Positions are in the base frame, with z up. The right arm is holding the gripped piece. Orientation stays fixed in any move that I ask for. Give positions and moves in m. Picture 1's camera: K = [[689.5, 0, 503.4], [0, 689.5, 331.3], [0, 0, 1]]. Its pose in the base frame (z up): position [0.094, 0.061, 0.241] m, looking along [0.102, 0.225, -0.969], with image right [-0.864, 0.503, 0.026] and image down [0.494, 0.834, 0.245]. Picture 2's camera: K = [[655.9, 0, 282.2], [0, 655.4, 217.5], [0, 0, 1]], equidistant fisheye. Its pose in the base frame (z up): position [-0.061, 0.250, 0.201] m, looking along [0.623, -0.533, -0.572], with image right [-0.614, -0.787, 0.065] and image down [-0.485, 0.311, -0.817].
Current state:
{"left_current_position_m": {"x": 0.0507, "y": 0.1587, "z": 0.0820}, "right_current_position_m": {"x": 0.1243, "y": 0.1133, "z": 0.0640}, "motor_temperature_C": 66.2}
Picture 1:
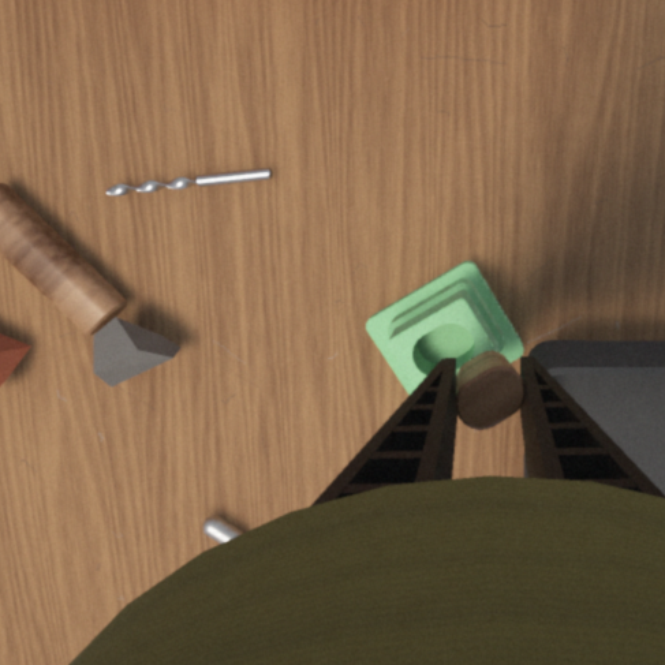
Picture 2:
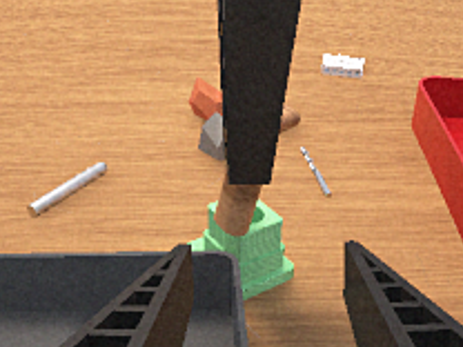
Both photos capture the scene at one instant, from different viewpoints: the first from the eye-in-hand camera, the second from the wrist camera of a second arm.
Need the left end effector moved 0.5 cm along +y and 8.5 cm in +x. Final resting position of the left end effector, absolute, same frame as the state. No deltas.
{"x": 0.1357, "y": 0.1637, "z": 0.0820}
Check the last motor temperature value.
66.2 C
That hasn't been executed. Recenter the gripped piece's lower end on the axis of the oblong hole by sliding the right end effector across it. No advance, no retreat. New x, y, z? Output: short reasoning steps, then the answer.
Now at {"x": 0.1243, "y": 0.1133, "z": 0.0640}
Move by {"x": 0.0071, "y": -0.0126, "z": 0.0000}
x: 0.1243 + 0.0071 = 0.1314
y: 0.1133 - 0.0126 = 0.1007
z: 0.0640 + 0.0000 = 0.0640
Answer: {"x": 0.1314, "y": 0.1007, "z": 0.0640}
